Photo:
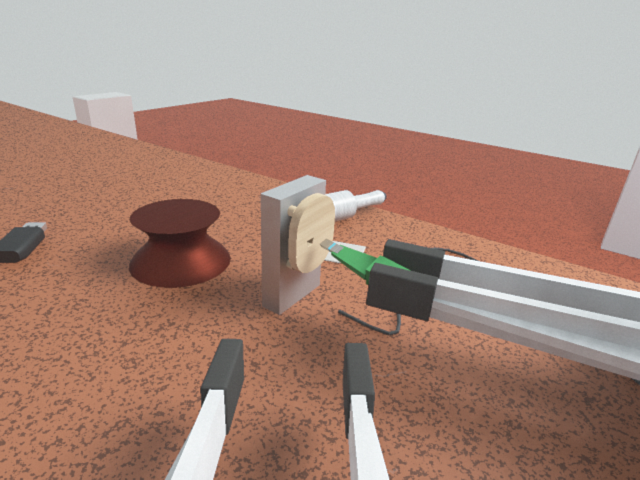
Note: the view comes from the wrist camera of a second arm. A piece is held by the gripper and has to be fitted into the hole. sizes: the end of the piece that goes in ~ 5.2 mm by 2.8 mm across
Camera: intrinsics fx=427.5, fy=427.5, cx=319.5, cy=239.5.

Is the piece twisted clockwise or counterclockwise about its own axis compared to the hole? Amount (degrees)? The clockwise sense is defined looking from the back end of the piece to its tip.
Unclear from this view: probably between 7° counterclockwise and 50° counterclockwise. A closer look or another angle would help.
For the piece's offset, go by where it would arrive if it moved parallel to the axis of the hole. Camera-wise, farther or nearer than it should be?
Farther
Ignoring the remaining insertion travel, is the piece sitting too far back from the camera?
Yes.
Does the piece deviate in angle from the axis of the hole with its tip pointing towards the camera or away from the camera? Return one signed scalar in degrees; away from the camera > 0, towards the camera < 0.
2
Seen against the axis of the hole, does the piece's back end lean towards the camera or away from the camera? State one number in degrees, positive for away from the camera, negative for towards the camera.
-2
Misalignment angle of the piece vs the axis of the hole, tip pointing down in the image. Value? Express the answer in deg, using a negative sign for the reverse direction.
-7
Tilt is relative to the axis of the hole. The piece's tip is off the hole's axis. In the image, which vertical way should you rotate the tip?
Down
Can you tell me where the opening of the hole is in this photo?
(310, 242)
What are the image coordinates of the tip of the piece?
(322, 243)
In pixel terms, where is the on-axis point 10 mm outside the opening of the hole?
(327, 248)
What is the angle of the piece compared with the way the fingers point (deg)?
19
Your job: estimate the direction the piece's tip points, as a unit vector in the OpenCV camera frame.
[-0.76, -0.40, 0.51]
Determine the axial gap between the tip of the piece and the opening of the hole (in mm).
4.2
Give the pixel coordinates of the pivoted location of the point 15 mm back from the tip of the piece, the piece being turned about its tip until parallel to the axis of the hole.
(348, 252)
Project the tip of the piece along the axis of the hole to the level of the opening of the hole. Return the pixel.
(316, 240)
